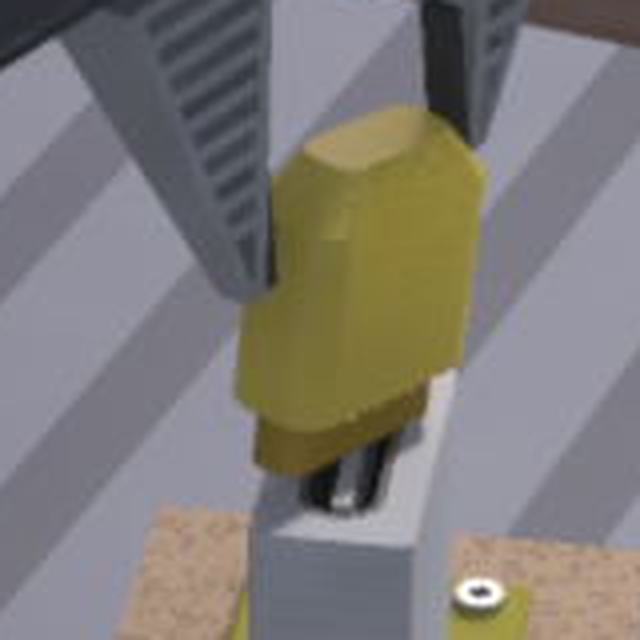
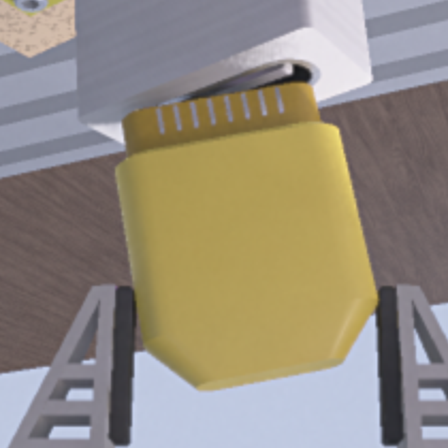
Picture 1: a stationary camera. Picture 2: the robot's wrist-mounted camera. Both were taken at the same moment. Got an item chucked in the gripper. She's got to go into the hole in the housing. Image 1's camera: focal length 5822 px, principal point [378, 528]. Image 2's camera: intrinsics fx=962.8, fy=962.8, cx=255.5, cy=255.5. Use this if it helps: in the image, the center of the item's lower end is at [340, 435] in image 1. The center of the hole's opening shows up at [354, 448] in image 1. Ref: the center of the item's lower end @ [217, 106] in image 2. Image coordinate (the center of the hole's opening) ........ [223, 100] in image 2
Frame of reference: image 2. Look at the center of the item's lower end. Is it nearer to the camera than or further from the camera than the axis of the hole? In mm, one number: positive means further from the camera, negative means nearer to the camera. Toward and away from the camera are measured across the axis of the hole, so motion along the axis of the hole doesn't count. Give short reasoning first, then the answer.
Image 2: leading end at [217, 106], hole at [223, 100]
Image 1: leading end at [340, 435], hole at [354, 448]
Let g be the gap along the axis, d the offset away from image 2's camera, and s the offset to the right in image 2
s ≈ -0.7 mm
In image 2 it looks 0.7 mm out along the axis: 0.89 g + 0.46 d = 0.7
In image 1 it looks 1.4 mm out along the axis: 0.84 g - 0.34 d + 0.41 s = 1.4
Solving: g = 1.5 mm, d = -1.3 mm
=> -1.3
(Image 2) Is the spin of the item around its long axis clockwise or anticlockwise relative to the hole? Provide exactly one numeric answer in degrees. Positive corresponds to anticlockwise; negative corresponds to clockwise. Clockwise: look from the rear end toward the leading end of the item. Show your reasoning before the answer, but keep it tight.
Across its leading end, its midline runs from [122, 122] to [312, 89]
Matched to the hole, that would run from [142, 140] to [300, 68]
So it's rolled about 32° clockwise
=> -32
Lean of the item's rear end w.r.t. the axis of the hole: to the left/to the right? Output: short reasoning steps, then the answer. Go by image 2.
Leading end at [217, 106]
30 mm back along its center line: [261, 326]
If it were straight, that would be at [235, 328]
The difference has a component of 25.8 px to the right
At about 8.2 px/mm, that's 25.8 / 8.2 = 3.1 mm
Its rear end leans asin(3.1 / 30) = 6° that way, so its leading end points to the left
=> right
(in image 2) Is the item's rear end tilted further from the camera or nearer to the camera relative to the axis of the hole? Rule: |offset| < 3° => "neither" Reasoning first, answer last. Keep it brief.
If it were straight, the item would be seen about 63° from end-on
It's seen about 65° from end-on
Its rear end leans 65 - 63 = 2° further from the camera, so its leading end points nearer to the camera
=> neither
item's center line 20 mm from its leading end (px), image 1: [360, 271]
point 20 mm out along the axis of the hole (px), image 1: [357, 290]
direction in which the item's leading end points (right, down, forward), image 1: [-0.11, 0.86, 0.50]
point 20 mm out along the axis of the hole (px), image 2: [234, 242]
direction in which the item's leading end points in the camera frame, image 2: [-0.19, -0.94, 0.27]
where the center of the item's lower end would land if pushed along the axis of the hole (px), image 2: [217, 95]
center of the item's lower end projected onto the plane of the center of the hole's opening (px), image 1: [340, 446]
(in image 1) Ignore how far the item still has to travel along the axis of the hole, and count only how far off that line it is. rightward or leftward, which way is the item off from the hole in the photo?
leftward
